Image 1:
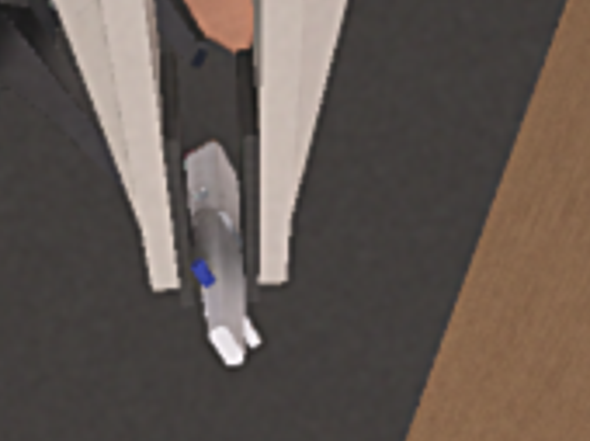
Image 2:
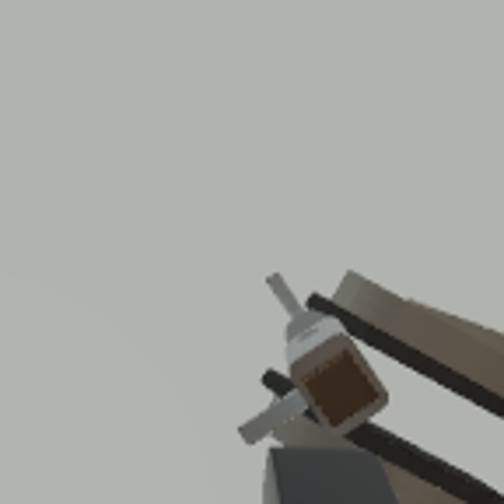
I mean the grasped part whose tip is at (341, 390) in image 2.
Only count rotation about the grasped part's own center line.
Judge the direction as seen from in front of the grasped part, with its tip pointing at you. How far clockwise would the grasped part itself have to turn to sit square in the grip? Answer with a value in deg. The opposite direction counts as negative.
-26

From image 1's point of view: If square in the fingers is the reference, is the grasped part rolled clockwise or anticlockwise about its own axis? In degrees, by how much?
anticlockwise, 26°

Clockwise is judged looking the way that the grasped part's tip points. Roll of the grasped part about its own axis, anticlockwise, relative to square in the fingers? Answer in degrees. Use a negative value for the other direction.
+26
